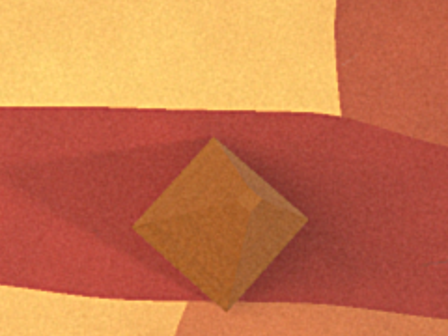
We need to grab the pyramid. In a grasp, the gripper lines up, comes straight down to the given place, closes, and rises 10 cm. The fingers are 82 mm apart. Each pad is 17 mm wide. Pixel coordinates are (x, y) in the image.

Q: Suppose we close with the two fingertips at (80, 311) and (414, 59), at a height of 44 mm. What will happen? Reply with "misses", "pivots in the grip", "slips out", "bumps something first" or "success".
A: misses
